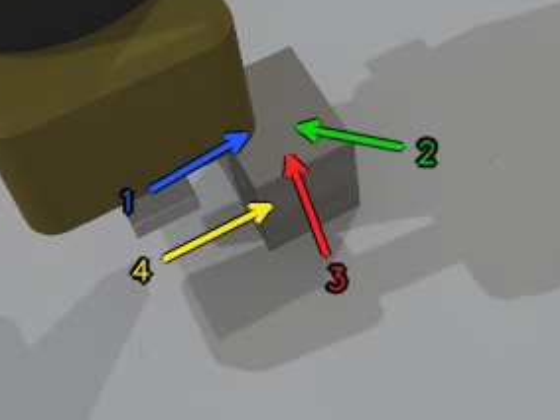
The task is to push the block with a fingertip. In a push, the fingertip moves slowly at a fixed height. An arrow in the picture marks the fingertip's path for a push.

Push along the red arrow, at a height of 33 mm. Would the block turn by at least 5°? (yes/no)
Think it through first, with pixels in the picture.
The push goes from (326, 253) to (289, 157).
In the picture, it goes mostly up.
The center of mass is at (280, 148). Projected to the push's height, it's at (275, 123).
The push's line passes through the center of mass.
Pushing up, through the center of mass, slides it with almost no turn.
Answer: no
